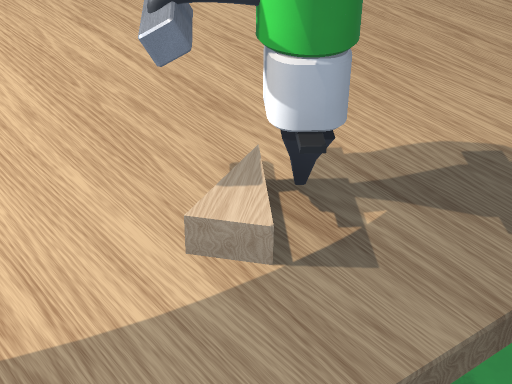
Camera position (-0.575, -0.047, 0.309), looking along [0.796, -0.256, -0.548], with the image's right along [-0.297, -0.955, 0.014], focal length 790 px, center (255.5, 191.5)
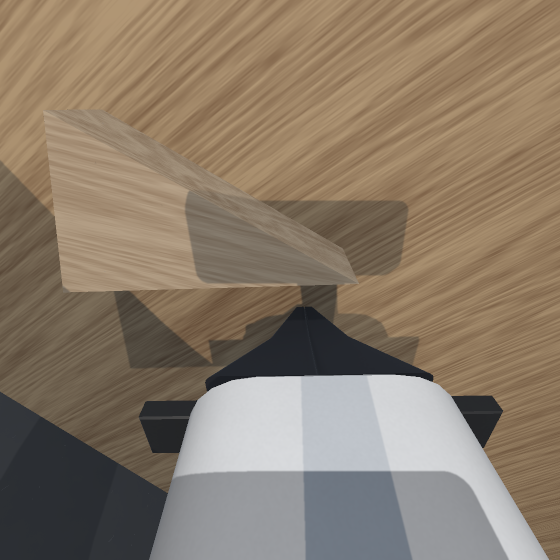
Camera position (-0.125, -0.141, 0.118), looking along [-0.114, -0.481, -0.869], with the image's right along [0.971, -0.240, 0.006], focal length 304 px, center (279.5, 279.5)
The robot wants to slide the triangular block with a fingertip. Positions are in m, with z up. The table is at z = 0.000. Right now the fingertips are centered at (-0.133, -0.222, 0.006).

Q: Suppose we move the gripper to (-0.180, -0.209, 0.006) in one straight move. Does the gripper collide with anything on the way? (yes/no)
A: no
